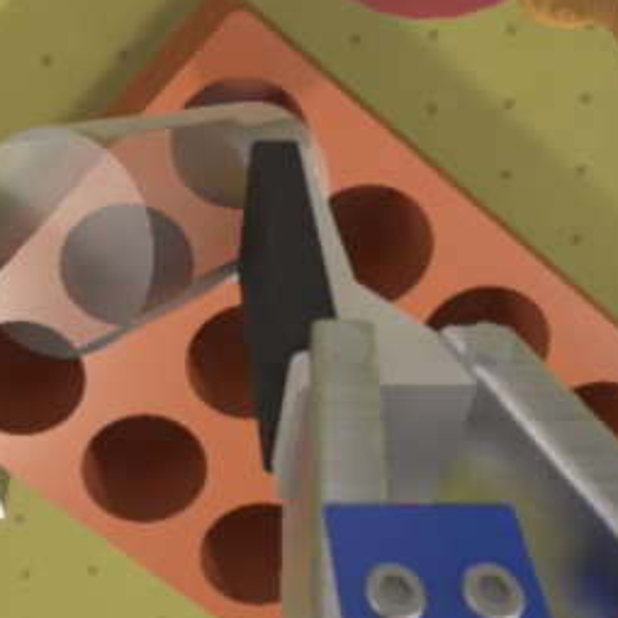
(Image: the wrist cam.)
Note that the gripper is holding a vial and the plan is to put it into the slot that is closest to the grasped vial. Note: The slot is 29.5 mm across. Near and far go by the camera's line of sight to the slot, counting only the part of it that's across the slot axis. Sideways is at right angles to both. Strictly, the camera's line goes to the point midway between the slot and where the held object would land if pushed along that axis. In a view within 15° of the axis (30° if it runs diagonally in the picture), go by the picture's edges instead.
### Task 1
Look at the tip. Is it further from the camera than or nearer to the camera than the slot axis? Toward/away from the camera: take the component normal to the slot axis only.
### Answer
nearer
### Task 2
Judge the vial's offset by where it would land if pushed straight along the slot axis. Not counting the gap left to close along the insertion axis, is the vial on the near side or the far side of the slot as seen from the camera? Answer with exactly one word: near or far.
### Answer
near
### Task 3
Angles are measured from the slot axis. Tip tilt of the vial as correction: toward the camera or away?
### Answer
As correction, the tip should be tilted 24° toward the camera.
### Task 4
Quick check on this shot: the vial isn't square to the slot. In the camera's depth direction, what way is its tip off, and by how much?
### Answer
Away from the camera, 24°
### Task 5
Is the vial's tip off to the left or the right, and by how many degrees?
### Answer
The right, 23°
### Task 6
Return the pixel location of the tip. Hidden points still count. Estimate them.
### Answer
(256, 178)
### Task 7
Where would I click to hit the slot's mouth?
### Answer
(240, 144)
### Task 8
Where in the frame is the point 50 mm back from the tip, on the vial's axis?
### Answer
(122, 219)
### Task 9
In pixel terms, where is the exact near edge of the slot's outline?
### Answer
(216, 81)
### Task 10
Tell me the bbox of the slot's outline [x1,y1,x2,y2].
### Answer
[170, 76, 309, 209]
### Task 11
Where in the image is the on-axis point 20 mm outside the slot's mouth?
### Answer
(253, 179)
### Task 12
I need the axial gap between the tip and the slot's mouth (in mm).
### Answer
25.6 mm
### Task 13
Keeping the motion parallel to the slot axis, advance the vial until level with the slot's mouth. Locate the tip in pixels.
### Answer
(238, 133)
